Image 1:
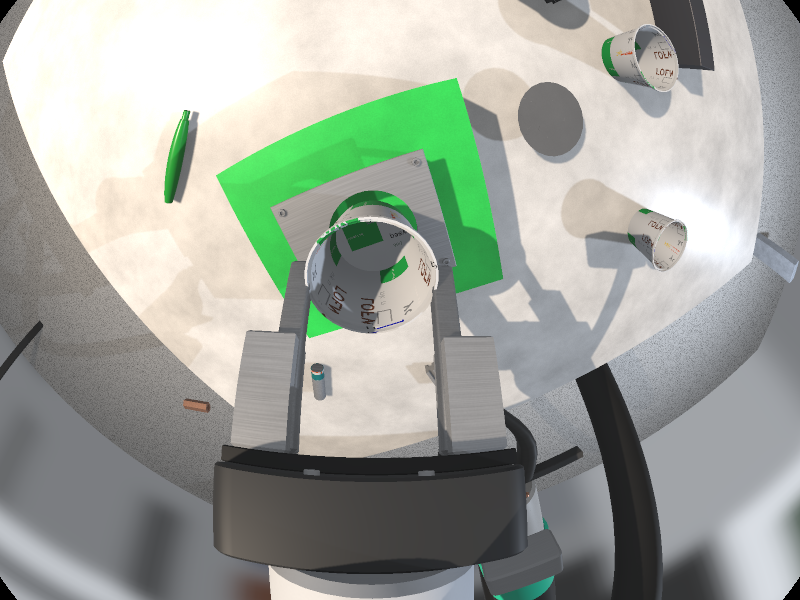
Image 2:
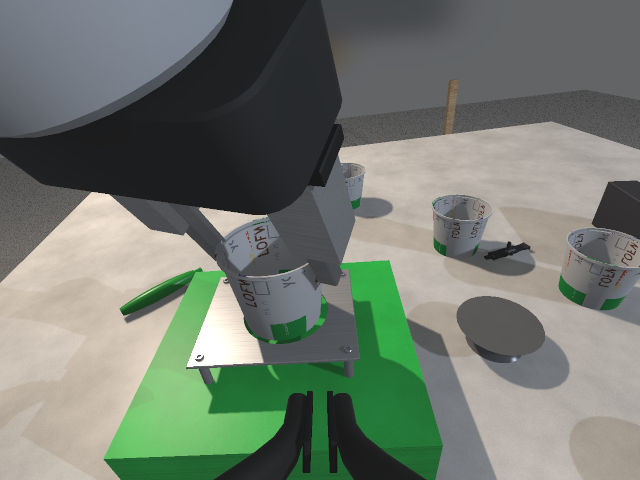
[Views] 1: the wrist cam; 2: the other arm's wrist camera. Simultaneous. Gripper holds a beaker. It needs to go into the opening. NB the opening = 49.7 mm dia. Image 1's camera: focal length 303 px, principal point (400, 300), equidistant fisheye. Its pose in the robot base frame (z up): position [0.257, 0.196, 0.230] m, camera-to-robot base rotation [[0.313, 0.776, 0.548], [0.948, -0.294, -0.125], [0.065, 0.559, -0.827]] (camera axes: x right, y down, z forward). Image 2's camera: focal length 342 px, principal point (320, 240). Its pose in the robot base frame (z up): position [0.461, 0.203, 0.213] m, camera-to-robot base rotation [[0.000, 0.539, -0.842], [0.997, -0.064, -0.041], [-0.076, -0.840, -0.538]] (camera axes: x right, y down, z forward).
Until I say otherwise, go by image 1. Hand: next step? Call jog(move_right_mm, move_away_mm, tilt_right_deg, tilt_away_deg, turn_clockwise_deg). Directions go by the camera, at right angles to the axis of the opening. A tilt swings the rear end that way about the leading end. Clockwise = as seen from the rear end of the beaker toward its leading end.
jog(0.1, -2.1, 0, 0, 0)
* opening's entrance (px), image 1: (373, 233)
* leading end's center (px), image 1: (372, 237)
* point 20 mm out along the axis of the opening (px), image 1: (372, 248)
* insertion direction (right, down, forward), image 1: [-0.06, -0.56, 0.83]
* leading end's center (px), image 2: (283, 311)
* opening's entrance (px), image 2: (285, 310)
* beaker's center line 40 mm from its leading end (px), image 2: (273, 255)
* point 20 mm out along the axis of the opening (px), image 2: (281, 284)
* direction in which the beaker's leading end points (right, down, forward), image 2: [0.08, 0.84, 0.54]
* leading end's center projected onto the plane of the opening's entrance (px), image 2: (284, 312)
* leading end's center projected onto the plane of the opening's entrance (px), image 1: (372, 237)
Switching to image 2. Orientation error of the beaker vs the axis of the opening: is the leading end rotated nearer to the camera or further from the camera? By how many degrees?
0°
